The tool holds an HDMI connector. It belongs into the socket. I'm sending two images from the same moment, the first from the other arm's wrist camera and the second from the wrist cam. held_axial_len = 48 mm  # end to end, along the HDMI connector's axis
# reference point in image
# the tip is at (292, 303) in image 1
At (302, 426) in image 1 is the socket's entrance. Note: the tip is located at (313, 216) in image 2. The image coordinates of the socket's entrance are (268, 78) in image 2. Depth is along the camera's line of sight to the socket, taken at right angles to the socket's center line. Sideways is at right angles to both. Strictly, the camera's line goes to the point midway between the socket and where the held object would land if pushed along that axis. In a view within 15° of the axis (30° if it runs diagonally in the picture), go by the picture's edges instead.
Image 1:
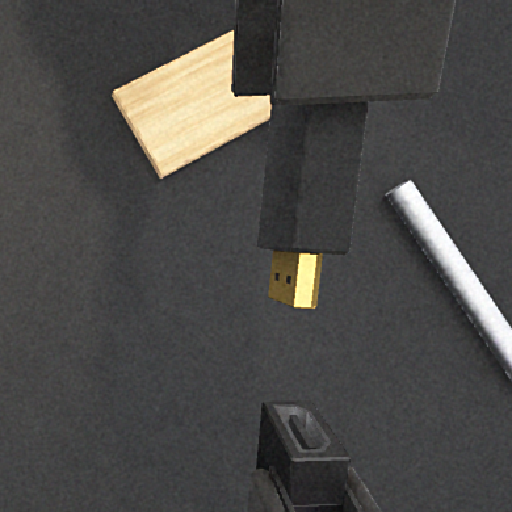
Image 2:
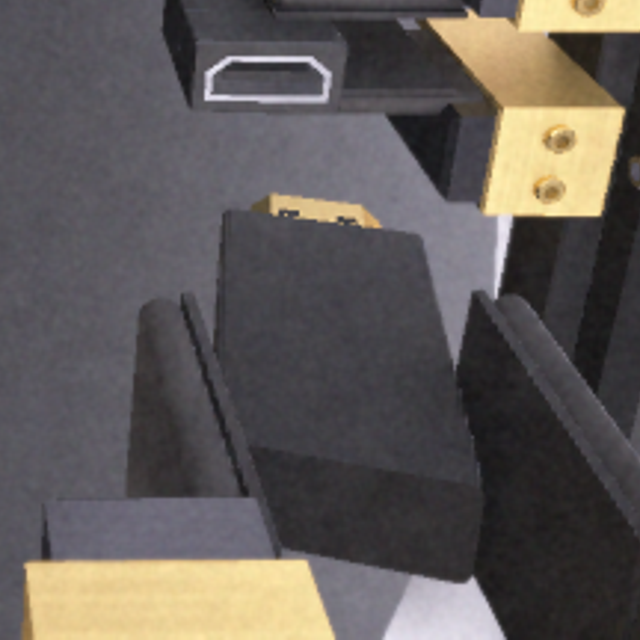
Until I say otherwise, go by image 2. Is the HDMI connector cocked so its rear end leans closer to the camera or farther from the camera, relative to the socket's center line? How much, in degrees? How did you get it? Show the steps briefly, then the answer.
Tip at (313, 216)
30 mm back along its center line: (327, 372)
If it were straight, that would be at (400, 403)
The difference has a component of 47.1 px closer to the camera
At about 8.77 px/mm, that's 47.1 / 8.77 = 5.4 mm
Its rear end leans asin(5.4 / 30) = 10° that way, so its tip points farther from the camera
Final answer: 10° closer
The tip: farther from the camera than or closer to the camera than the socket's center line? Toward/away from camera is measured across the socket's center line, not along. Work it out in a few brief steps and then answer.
Image 2: tip at (313, 216), socket at (268, 78)
Image 1: tip at (292, 303), socket at (302, 426)
Let g be the gap along the axis, d the offset away from image 2's camera, and s the offset to the right in image 2
s ≈ -2.1 mm
In image 2 it looks 16.1 mm out along the axis: 0.51 g + 0.86 d + 0.01 s = 16.1
In image 1 it looks 20.7 mm out along the axis: 0.85 g - 0.4 d - 0.34 s = 20.7
Solving: g = 25.3 mm, d = 3.8 mm
Final answer: farther
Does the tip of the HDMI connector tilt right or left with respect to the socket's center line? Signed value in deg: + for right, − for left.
9
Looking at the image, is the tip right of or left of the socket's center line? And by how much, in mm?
2.1 mm left
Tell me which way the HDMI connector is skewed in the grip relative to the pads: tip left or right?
right
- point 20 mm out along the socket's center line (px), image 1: (314, 330)
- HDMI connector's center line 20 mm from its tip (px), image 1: (305, 186)
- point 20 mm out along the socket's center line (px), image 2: (307, 159)
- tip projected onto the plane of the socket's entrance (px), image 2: (263, 107)
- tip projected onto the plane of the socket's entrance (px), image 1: (279, 426)
